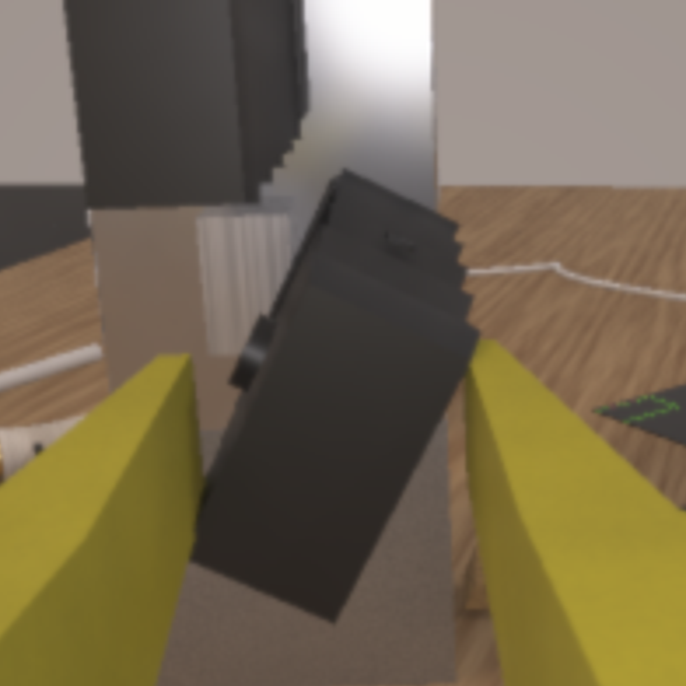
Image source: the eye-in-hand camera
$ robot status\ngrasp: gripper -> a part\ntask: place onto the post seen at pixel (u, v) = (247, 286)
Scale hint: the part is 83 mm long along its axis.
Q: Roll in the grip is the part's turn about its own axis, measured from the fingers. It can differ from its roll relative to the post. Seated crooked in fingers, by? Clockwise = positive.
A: +28.2°
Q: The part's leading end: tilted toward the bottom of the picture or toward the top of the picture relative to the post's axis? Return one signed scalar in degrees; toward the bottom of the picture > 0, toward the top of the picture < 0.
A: 0.0
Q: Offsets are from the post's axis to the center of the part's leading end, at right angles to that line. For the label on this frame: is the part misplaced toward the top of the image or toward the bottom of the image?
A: Top
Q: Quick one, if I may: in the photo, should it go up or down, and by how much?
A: Down, 1.0 mm
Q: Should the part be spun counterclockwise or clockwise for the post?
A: Counterclockwise
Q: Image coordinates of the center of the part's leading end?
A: x=355, y=284
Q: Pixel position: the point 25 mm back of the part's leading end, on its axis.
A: x=348, y=322
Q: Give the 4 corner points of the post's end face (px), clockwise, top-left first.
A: x=196, y=218, x=287, y=214, x=297, y=352, x=208, y=356
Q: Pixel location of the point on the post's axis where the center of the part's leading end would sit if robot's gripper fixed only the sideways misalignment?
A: x=245, y=289
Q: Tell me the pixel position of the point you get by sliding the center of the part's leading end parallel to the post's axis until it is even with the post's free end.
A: x=355, y=280
